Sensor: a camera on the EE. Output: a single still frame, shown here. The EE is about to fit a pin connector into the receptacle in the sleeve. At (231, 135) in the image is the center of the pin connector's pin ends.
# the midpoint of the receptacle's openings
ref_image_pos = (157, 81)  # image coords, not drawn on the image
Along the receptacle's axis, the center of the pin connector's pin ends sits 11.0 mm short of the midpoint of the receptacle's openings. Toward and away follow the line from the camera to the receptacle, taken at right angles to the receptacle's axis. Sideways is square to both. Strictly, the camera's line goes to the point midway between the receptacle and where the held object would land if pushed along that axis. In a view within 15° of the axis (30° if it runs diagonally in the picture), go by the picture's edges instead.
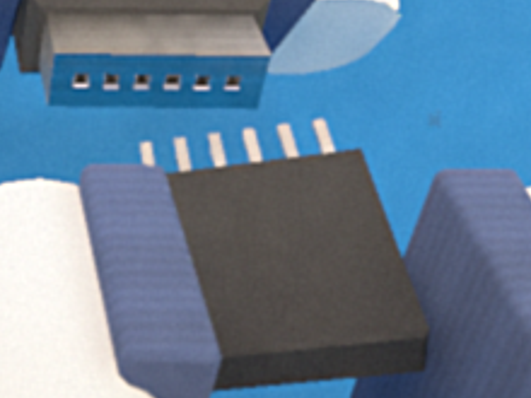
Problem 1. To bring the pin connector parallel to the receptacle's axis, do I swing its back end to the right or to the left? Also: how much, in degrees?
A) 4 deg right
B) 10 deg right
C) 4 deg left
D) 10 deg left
A

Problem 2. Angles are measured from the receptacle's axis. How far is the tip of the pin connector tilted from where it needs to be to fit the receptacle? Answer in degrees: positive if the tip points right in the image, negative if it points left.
+4°

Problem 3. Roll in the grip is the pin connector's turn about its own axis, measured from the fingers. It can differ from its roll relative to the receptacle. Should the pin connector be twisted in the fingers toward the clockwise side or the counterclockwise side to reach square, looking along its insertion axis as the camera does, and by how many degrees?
the clockwise side, 13 degrees

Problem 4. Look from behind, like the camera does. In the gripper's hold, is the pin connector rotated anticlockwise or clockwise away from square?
It's rotated anticlockwise by 13 degrees.

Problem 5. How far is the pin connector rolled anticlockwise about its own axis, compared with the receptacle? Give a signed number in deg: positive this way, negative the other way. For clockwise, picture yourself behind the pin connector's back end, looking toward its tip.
+13

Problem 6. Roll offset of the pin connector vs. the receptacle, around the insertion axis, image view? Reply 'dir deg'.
ccw 13

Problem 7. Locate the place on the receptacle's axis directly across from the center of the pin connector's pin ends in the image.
(182, 157)

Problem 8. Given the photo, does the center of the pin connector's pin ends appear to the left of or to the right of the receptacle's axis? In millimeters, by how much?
3.9 mm right

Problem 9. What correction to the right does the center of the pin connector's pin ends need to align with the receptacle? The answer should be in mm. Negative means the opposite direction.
-3.9

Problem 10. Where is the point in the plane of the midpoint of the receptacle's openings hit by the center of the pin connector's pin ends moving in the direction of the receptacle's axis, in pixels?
(201, 60)
